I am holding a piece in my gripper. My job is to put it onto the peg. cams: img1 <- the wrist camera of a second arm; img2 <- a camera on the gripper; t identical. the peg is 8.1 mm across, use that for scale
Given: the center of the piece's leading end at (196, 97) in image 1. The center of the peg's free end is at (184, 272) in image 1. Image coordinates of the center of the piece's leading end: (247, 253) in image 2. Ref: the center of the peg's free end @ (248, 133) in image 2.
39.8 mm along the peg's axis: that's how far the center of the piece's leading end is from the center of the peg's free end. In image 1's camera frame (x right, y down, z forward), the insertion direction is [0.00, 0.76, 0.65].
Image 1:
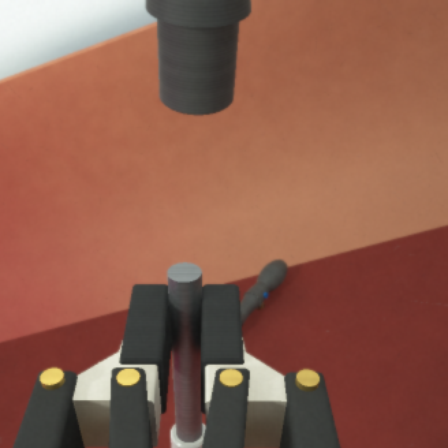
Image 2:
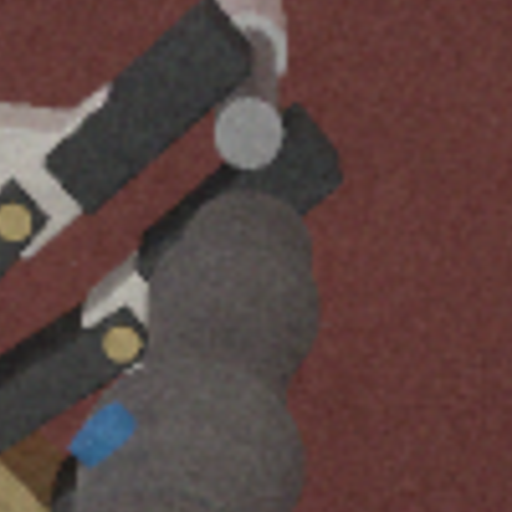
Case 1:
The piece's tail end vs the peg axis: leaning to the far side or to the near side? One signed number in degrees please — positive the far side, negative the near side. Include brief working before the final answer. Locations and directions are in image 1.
If it were straight, the piece would be seen about 73° from end-on
It's seen about 64° from end-on
Its tail end leans 73 - 64 = 9° to the near side, so its leading end points to the far side
Answer: -9
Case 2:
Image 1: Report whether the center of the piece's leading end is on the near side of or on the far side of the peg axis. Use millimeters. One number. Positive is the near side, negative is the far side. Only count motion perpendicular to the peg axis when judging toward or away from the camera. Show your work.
Leading end at (196, 97), peg at (184, 272)
Gap along the axis ≈ 39.8 mm
Pushed straight on, it lands at (198, 279)
Its miss has a component of 7.8 px to the near side
Scale that way ≈ 2.51 px/mm
Offset = 7.8 / 2.51 = 3.1 mm
Answer: 3.1
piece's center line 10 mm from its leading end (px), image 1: (197, 37)
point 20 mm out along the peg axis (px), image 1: (182, 192)
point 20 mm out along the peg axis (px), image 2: (249, 168)
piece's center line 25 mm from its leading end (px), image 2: (220, 356)
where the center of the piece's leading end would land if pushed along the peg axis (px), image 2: (247, 171)
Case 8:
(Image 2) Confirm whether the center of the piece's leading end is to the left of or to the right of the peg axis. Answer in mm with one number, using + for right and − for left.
-0.1
